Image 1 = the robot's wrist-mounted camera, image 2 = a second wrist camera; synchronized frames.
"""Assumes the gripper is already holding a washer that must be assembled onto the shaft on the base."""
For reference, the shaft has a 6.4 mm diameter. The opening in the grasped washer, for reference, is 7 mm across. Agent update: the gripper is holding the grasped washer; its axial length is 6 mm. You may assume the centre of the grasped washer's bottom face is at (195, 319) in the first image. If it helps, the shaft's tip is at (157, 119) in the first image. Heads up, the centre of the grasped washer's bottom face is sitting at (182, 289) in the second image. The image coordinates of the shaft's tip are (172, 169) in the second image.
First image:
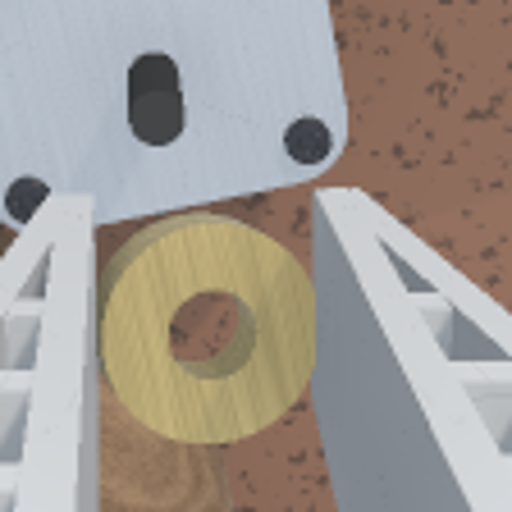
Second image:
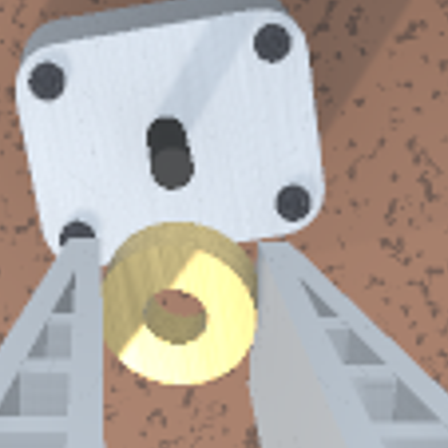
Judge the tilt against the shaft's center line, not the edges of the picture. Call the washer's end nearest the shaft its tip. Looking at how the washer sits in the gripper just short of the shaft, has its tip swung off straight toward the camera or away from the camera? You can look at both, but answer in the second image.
Its tip has swung 8° toward the camera.

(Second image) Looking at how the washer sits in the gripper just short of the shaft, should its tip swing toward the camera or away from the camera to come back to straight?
Its tip should swing 8° away from the camera.

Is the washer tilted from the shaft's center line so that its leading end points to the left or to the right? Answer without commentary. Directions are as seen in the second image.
right

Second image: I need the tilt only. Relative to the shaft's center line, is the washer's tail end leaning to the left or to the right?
left
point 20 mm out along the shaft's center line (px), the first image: (162, 171)

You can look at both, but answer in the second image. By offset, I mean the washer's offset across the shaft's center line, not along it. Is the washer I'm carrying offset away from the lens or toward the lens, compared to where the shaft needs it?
It's offset toward the lens.

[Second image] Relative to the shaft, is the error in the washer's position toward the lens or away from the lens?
Toward the lens
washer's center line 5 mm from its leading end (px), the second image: (176, 312)
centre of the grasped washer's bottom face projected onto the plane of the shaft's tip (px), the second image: (161, 157)
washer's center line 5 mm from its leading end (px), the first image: (210, 332)
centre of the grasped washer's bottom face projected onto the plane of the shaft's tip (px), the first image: (172, 132)
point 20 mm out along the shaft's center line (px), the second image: (179, 209)

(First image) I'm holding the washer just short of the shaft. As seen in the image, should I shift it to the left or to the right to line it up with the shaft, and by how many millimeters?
To the left, 1.5 mm

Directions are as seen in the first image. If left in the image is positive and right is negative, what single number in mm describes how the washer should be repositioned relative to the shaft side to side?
+1.5 mm
